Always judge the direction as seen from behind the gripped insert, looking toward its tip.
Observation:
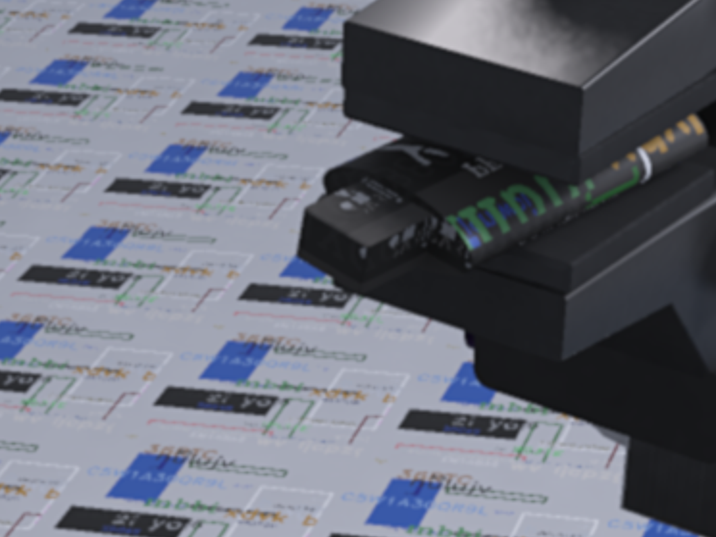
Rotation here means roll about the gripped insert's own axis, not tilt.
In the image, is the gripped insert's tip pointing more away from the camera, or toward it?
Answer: toward
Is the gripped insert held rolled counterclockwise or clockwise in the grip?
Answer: counterclockwise
